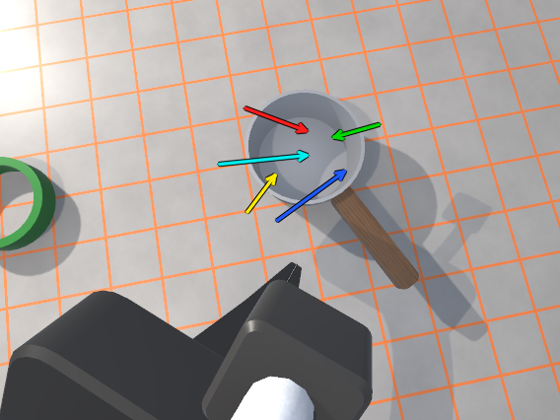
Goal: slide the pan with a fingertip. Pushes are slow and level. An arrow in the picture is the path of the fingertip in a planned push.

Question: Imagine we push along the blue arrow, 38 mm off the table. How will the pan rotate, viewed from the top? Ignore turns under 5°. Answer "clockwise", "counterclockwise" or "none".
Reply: counterclockwise
